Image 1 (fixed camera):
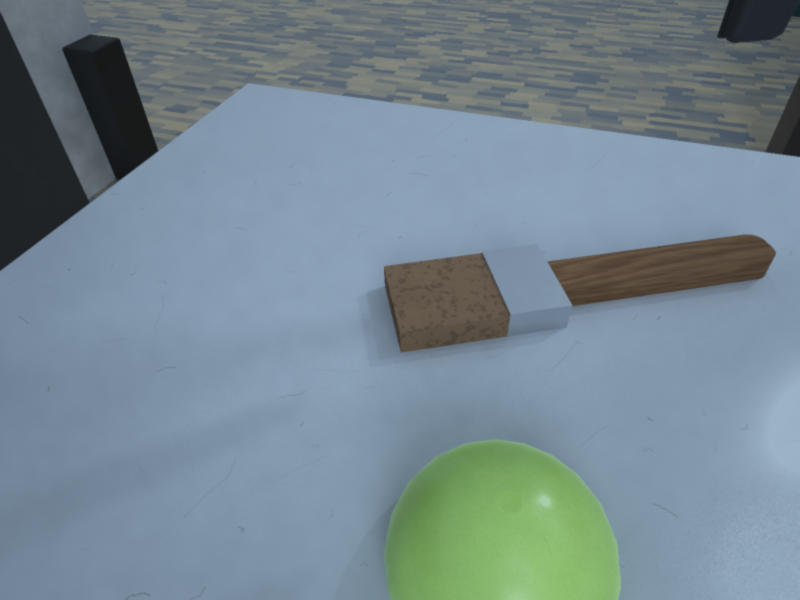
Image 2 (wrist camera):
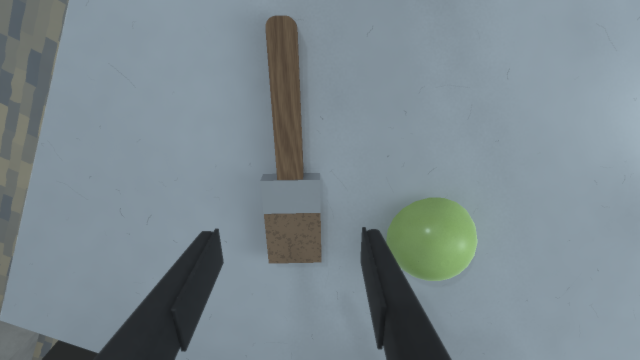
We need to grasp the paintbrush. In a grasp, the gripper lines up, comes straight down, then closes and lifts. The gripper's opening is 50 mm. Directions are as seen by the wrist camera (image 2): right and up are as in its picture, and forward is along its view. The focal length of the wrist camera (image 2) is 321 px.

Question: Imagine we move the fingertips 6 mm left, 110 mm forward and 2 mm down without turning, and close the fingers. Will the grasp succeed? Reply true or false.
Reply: false

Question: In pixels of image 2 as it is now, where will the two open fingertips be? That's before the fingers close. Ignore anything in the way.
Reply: [260, 216] and [331, 215]
